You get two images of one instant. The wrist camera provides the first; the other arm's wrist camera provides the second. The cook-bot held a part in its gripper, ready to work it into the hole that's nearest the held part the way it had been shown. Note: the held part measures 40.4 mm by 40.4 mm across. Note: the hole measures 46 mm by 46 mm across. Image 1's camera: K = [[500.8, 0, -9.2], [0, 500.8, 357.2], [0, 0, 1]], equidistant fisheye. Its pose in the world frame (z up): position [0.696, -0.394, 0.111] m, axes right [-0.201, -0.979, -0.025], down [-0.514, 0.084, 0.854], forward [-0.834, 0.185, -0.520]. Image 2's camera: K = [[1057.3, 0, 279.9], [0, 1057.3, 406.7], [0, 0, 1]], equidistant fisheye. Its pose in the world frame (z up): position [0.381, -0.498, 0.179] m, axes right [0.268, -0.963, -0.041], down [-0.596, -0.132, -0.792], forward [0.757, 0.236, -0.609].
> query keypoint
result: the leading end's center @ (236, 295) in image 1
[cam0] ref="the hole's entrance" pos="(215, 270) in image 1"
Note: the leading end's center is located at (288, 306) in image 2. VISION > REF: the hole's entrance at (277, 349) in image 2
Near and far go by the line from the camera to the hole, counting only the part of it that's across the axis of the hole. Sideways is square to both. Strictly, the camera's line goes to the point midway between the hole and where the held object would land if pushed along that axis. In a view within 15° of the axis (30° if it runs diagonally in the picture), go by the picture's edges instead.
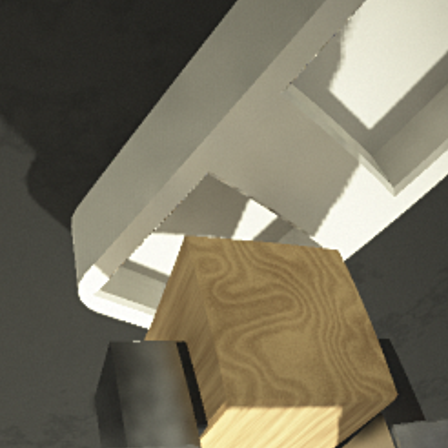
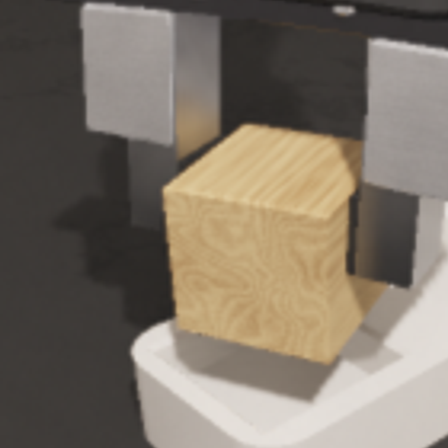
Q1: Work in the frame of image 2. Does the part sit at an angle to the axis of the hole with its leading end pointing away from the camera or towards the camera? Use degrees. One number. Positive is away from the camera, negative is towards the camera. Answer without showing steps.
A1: 0

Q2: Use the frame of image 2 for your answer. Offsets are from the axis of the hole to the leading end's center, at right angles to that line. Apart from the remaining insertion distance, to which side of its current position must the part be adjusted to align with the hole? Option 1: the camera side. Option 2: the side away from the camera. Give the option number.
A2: 1

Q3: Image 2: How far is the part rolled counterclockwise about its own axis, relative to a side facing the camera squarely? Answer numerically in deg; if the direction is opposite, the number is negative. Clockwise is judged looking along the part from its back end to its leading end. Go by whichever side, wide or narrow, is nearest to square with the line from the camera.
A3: -27

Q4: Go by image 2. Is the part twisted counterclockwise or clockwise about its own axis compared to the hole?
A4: counterclockwise

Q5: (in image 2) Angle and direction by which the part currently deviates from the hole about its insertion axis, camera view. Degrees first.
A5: 25° counterclockwise

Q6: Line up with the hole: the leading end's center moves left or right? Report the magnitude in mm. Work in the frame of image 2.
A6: 3.2 mm left

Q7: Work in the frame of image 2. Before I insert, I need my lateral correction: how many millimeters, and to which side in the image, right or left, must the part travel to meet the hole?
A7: 3.2 mm, left
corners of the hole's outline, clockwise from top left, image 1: (209, 177), (325, 250), (216, 335), (98, 293)
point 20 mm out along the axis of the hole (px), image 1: (233, 333)
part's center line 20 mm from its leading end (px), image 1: (256, 365)
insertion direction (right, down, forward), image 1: [0.03, -0.85, 0.52]
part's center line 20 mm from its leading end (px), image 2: (285, 236)
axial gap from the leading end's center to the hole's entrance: 11.2 mm
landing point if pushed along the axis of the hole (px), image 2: (289, 343)
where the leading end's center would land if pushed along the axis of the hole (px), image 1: (225, 262)
